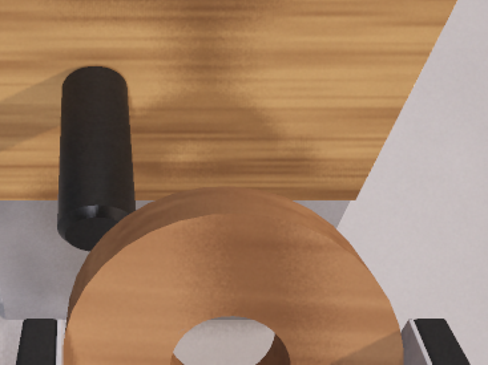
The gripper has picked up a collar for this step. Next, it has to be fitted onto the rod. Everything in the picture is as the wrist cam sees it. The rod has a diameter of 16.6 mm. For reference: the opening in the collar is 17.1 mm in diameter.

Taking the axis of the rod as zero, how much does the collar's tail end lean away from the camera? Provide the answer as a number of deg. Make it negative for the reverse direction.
-31
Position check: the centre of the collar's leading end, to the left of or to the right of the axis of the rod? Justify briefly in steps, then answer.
Leading end at [220, 328], rod at [97, 235]
Gap along the axis ≈ 26.5 mm
Pushed straight on, it lands at [197, 188]
Its miss has a component of 104.0 px to the right
Scale that way ≈ 5.11 px/mm
Offset = 104.0 / 5.11 = 20.4 mm
So: right
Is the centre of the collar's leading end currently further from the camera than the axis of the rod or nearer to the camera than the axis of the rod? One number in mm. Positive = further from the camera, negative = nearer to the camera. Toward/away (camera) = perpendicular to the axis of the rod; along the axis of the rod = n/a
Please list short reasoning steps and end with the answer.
Leading end at [220, 328], rod at [97, 235]
Gap along the axis ≈ 26.5 mm
Pushed straight on, it lands at [197, 188]
Its miss has a component of 40.3 px nearer to the camera
Scale that way ≈ 2.85 px/mm
Offset = 40.3 / 2.85 = 14.1 mm
So: -14.1
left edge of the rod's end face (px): [65, 237]
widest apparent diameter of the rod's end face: 64 px
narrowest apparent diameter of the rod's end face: 34 px
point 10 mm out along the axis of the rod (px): [98, 281]
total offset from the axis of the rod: 24.8 mm
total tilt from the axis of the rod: 31°
